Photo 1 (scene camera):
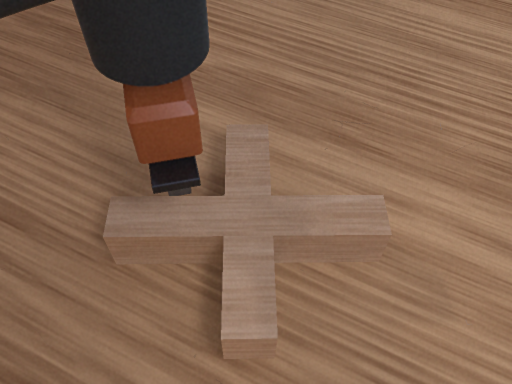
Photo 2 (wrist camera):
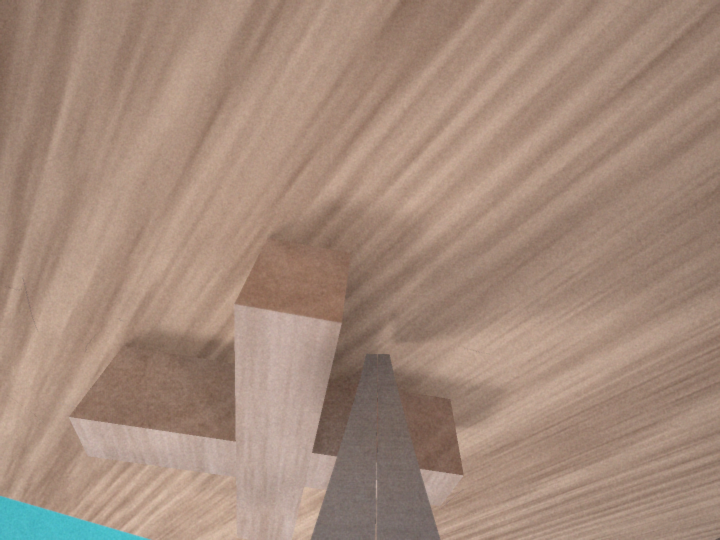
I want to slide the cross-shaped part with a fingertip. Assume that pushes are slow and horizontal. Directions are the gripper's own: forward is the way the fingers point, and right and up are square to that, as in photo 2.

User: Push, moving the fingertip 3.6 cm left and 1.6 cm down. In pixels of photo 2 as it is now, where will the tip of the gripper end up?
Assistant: (286, 390)

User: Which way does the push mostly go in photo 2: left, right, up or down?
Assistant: left

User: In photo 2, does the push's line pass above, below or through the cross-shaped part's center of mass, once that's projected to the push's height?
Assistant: Above it

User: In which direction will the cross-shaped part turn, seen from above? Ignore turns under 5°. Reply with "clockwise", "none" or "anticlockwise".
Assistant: anticlockwise
